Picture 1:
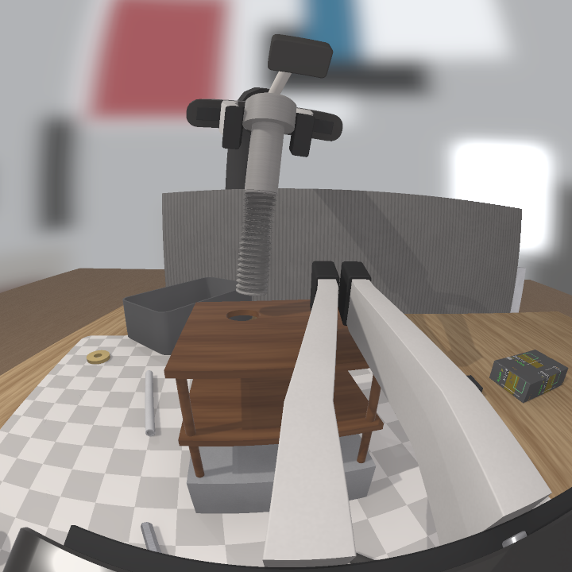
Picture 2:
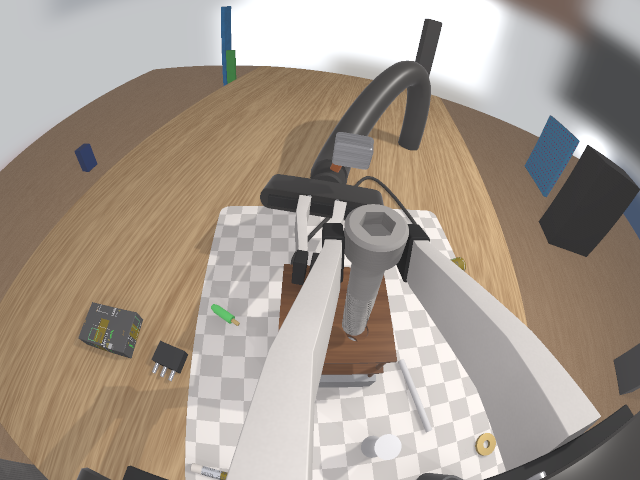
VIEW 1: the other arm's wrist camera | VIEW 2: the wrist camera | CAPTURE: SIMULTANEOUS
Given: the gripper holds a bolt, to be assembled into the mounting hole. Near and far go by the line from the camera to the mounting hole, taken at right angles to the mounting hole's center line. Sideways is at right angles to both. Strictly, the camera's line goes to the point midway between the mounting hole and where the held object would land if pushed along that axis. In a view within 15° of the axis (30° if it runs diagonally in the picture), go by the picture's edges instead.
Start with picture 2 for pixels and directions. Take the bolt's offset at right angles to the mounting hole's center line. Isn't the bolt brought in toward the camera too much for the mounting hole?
Yes
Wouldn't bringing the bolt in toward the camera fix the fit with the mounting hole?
No
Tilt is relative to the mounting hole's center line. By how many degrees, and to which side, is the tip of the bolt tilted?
4.5° to the right
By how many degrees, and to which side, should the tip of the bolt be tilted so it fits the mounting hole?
4.5° to the left
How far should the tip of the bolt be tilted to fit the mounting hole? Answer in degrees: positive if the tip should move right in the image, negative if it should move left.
-4.5°
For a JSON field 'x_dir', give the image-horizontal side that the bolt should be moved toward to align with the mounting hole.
right
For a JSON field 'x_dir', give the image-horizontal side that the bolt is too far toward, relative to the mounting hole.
left
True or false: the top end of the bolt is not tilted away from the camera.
True
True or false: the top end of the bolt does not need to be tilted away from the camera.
False
